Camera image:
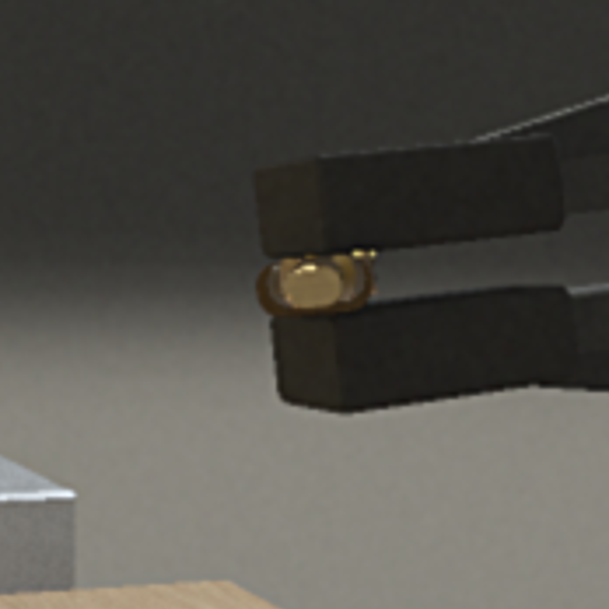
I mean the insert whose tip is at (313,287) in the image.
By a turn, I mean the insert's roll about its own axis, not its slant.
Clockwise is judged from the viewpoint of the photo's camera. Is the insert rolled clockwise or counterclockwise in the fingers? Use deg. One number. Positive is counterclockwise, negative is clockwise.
0
